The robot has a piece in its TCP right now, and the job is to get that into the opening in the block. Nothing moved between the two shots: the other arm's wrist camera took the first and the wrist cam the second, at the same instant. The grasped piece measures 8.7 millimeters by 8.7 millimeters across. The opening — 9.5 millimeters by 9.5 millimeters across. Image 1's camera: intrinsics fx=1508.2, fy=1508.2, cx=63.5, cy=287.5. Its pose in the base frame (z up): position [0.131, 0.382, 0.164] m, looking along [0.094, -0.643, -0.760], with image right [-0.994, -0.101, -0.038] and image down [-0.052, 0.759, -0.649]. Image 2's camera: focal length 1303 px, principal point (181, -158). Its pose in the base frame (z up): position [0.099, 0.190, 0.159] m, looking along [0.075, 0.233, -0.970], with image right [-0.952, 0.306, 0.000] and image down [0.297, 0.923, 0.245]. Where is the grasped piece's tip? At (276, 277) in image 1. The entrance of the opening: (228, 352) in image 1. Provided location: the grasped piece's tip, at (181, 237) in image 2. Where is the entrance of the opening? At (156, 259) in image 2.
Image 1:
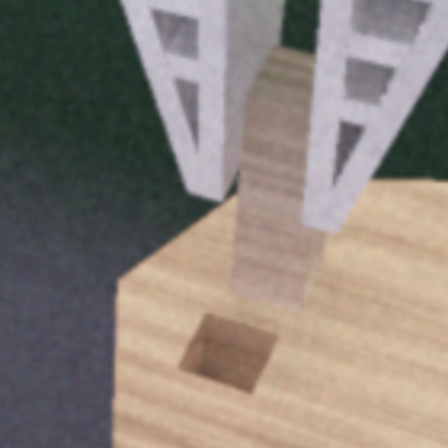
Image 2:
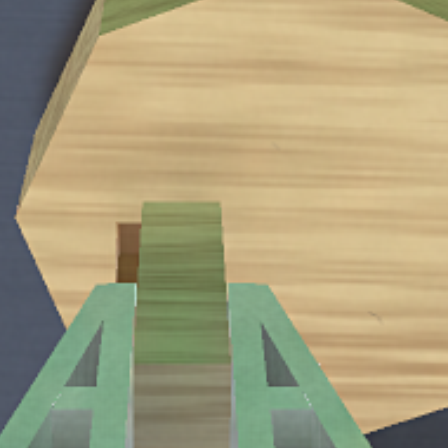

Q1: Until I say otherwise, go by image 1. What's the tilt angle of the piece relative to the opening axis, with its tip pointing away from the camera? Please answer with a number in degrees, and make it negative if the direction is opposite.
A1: -2.2
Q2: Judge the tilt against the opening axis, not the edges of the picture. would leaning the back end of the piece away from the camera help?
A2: no
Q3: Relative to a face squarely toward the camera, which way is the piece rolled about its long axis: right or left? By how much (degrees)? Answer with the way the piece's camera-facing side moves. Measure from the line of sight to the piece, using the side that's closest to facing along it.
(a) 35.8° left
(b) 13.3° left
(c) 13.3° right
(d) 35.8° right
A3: b
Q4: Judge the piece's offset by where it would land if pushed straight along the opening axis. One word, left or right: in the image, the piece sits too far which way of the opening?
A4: right
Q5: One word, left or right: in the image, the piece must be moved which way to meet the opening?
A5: left
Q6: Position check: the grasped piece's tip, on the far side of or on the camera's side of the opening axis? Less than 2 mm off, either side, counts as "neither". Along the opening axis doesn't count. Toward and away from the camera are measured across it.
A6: far side
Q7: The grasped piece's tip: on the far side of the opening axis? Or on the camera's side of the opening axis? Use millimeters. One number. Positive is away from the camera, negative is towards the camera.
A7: 6.2
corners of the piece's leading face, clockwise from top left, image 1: (253, 243), (322, 263), (300, 313), (228, 292)
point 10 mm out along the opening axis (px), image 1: (232, 298)
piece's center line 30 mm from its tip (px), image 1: (300, 79)
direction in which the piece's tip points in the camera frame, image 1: [0.02, 0.68, 0.74]
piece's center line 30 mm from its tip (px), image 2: (181, 407)
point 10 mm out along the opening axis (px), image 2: (154, 309)
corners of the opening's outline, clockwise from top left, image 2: (116, 222), (197, 224), (195, 296), (115, 294)
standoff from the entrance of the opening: 7.2 mm
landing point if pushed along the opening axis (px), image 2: (181, 204)
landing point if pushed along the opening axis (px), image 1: (272, 316)
